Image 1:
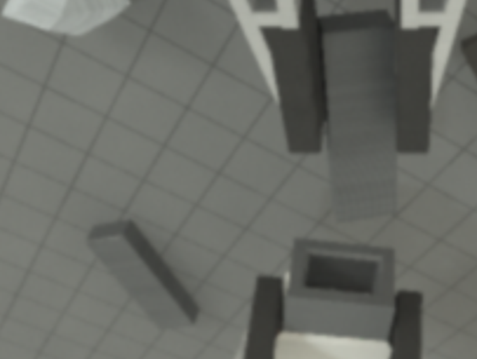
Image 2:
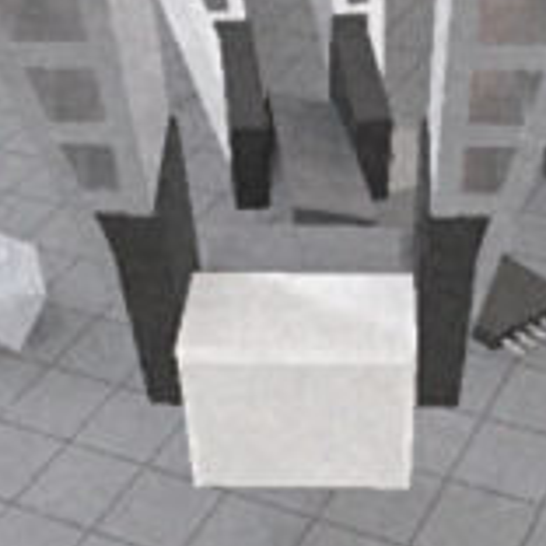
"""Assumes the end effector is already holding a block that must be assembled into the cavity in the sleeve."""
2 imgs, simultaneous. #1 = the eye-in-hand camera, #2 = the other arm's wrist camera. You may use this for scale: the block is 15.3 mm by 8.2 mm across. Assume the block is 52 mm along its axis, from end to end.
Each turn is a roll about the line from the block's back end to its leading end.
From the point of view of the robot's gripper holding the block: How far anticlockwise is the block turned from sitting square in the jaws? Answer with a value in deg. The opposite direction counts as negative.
14

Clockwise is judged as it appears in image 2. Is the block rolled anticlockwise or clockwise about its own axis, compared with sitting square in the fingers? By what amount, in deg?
Clockwise, 14°

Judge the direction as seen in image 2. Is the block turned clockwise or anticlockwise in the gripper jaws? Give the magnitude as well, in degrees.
Clockwise, 14°

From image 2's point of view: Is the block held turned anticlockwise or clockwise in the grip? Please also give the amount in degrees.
Clockwise, 14°
